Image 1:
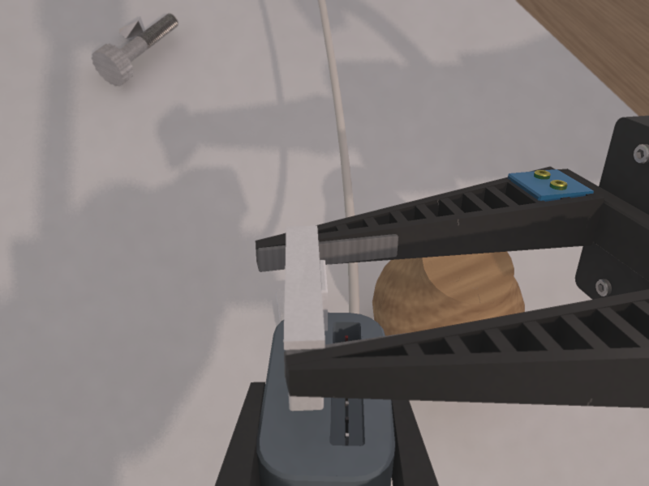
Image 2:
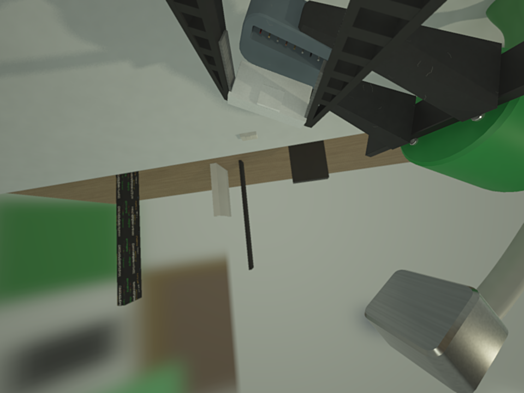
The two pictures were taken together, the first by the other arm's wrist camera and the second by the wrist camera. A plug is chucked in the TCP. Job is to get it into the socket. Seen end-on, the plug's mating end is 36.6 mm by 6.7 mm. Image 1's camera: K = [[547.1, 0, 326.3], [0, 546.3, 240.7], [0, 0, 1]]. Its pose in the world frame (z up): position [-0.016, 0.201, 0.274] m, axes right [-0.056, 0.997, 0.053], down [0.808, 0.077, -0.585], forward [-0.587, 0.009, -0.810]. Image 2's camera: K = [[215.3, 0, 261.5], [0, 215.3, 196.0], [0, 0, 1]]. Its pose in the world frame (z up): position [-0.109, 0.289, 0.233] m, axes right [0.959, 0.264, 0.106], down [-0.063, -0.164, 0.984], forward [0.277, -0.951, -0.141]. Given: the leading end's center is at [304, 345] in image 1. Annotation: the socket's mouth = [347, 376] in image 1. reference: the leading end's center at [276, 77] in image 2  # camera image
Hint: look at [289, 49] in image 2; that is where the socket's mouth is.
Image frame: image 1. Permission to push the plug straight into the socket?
Not yet. Roll the plug 4° clockwise, as seen from its rear end. Shift the plug 9.5 mm right and 1.4 mm toward the camera. Then slide it straight in.
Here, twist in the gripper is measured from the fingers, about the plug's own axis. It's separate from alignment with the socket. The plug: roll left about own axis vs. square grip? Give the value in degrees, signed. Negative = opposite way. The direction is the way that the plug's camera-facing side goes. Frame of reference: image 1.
11
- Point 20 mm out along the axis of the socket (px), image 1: [349, 309]
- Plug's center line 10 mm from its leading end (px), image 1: [303, 310]
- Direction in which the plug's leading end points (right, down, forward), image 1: [0.00, 0.84, 0.55]
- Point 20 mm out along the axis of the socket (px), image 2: [278, 87]
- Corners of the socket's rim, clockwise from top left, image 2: [252, 24], [328, 60], [320, 71], [249, 38]
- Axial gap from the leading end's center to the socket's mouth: 8.5 mm
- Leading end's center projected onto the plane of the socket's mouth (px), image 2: [280, 63]
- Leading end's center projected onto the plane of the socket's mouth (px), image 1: [305, 371]
